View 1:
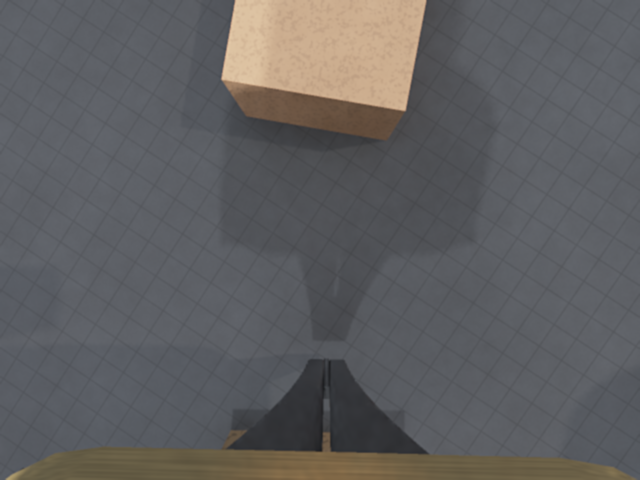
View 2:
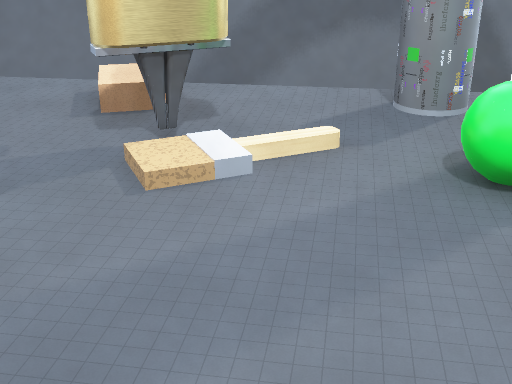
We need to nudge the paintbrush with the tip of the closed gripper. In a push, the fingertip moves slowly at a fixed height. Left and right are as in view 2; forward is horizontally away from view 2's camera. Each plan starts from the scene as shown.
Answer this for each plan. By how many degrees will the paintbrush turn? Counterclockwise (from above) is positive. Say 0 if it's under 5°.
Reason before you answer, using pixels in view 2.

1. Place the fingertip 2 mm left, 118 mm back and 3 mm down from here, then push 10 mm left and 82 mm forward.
Center of mass: (220, 152)
Path: (136, 191) to (144, 146)
Looking along the push, its line passes 53 mm left of the center of mass.
Pushing on the left turns it clockwise.
Answer: -39

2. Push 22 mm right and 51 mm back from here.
Center of mass: (220, 152)
Path: (167, 128) to (189, 149)
Looking along the push, its line passes 20 mm right of the center of mass.
Pushing on the right turns it counterclockwise.
Answer: 12

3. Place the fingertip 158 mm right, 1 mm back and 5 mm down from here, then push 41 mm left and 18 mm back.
Center of mass: (220, 152)
Path: (373, 133) to (322, 140)
The line of the push goes through the center of mass.
That leaves almost no lever to turn it.
Answer: 0

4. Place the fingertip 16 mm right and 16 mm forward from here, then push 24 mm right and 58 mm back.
Center of mass: (220, 152)
Path: (190, 122) to (217, 144)
Looking along the push, its line passes 1 mm left of the center of mass.
That leaves almost no lever to turn it.
Answer: 0

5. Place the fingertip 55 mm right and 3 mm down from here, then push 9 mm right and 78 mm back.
Center of mass: (220, 152)
Path: (238, 131) to (249, 166)
Looking along the push, its line passes 17 mm left of the center of mass.
Pushing on the left turns it clockwise.
Answer: -35

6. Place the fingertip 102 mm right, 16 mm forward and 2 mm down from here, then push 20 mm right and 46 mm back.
Center of mass: (220, 152)
Path: (298, 124) to (330, 142)
Looking along the push, its line passes 80 mm left of the center of mass.
Pushing on the left turns it clockwise.
Answer: -13

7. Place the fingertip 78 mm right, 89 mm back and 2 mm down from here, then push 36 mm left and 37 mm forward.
Center of mass: (220, 152)
Path: (271, 171) to (218, 152)
Looking along the push, its line passes 1 mm left of the center of mass.
That leaves almost no lever to turn it.
Answer: 0

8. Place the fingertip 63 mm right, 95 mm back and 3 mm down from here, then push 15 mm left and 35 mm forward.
Center of mass: (220, 152)
Path: (248, 177) to (226, 158)
Looking along the push, its line passes 1 mm right of the center of mass.
That leaves almost no lever to turn it.
Answer: 0
